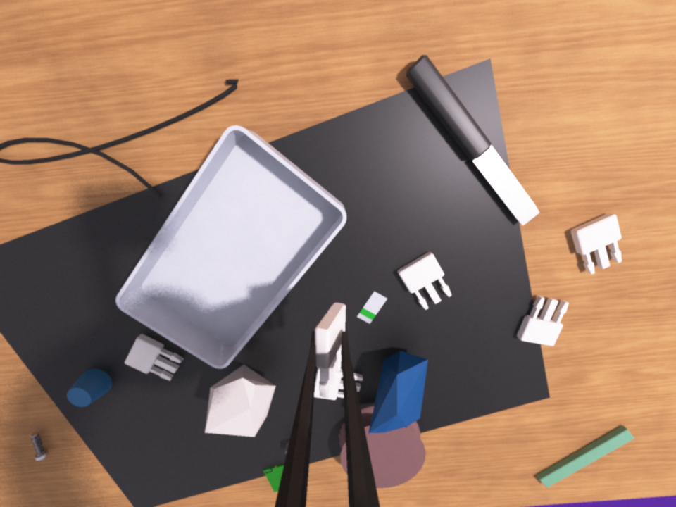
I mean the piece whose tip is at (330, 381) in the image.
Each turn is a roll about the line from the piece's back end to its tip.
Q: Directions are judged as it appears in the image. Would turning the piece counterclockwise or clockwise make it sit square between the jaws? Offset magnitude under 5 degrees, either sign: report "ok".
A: counterclockwise

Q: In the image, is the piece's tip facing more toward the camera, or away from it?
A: away

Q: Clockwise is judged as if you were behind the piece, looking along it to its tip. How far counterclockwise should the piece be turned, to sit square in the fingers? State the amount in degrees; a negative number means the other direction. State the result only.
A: 18
